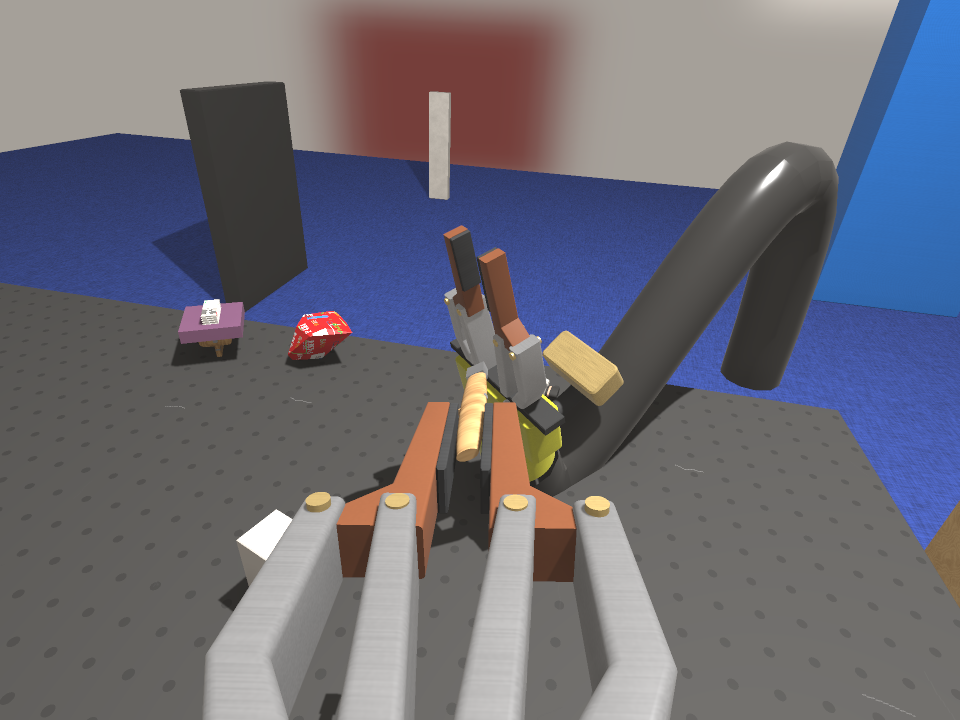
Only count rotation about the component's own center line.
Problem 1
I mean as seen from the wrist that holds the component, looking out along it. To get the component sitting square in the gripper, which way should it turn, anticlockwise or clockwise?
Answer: clockwise
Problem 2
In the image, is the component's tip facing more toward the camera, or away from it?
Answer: away
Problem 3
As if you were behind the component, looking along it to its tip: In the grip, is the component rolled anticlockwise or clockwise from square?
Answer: anticlockwise
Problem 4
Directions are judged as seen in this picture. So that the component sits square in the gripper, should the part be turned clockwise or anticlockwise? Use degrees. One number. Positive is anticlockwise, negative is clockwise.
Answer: -25
